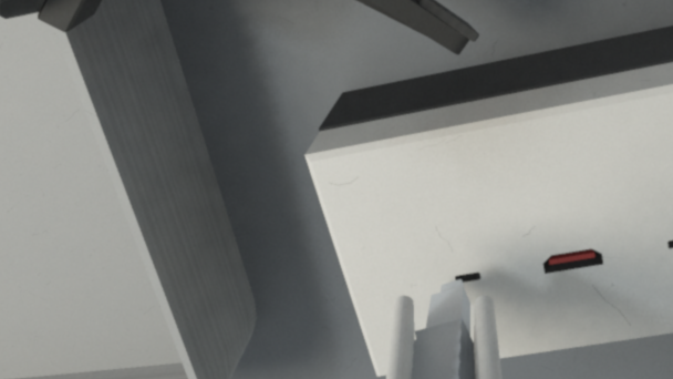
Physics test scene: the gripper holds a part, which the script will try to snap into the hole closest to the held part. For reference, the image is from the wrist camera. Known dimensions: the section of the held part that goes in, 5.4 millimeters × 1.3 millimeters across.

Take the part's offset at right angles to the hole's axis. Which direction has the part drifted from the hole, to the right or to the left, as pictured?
It has drifted to the left.
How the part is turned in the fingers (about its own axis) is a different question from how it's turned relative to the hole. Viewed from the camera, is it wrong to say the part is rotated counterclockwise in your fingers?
No
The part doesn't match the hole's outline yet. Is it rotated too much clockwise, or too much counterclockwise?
It's rotated too much counterclockwise.
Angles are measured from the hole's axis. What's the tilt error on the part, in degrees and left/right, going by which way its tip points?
3° right
